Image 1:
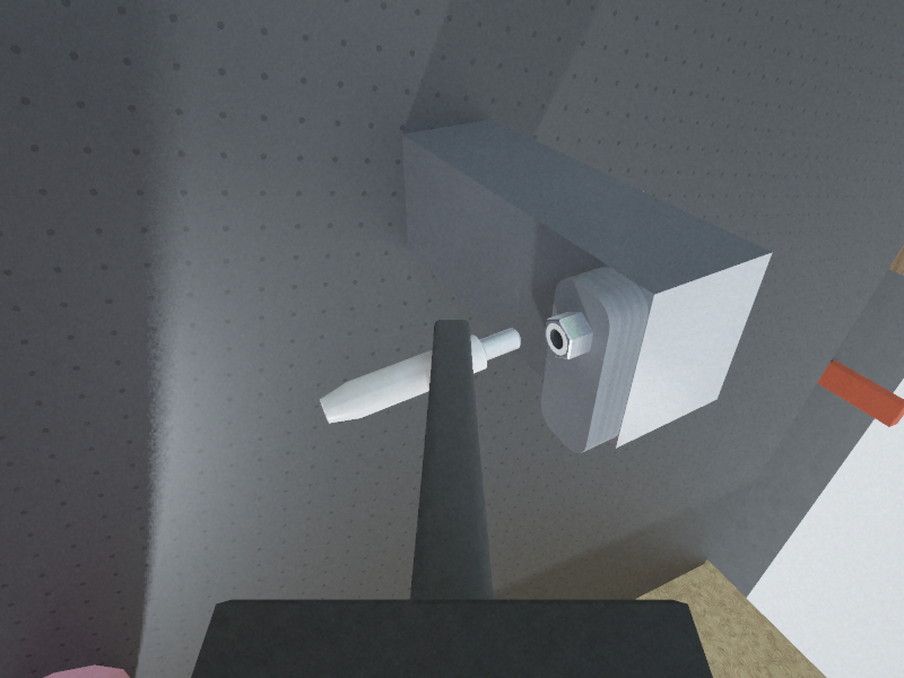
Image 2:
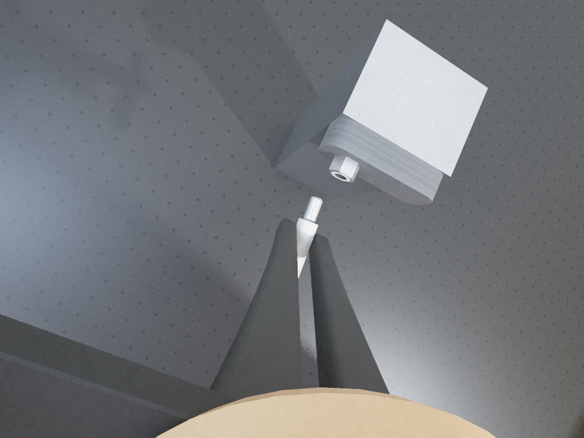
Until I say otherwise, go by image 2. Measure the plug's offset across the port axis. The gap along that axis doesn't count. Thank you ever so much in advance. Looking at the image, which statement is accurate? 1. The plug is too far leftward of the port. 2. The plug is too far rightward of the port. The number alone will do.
1
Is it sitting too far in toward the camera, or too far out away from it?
Too far in toward the camera
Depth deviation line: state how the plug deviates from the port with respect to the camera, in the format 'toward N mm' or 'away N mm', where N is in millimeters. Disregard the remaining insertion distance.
toward 1.6 mm
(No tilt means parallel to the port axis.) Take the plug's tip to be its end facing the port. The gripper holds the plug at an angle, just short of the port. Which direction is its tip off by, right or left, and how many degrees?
Left, 4 degrees
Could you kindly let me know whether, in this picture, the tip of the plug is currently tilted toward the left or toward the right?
The tip is tilted toward the left.
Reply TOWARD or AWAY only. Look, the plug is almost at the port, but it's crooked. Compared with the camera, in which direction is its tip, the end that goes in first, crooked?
TOWARD
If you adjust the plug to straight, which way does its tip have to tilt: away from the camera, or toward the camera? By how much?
Away from the camera, 5 degrees
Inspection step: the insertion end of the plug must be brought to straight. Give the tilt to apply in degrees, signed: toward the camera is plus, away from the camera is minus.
-5°
